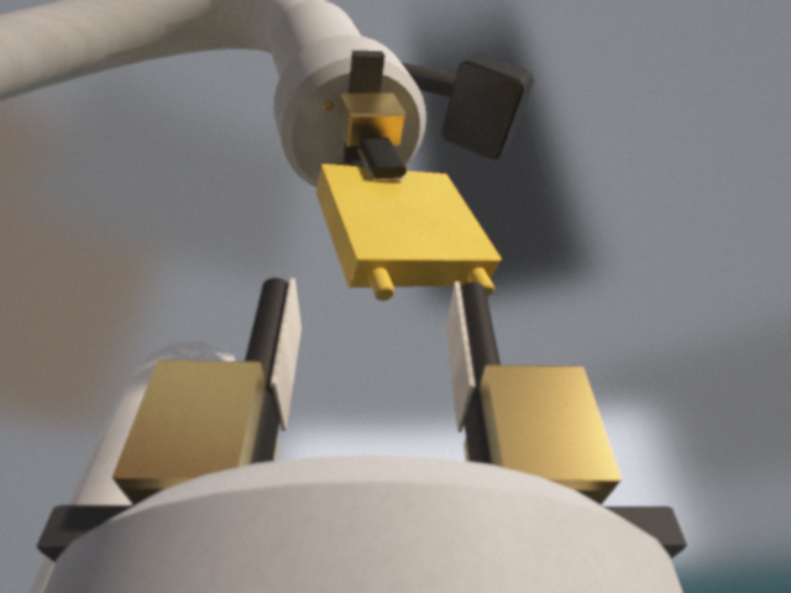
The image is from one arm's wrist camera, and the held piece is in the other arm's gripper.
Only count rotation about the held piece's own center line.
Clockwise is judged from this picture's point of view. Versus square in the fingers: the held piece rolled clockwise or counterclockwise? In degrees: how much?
8° clockwise
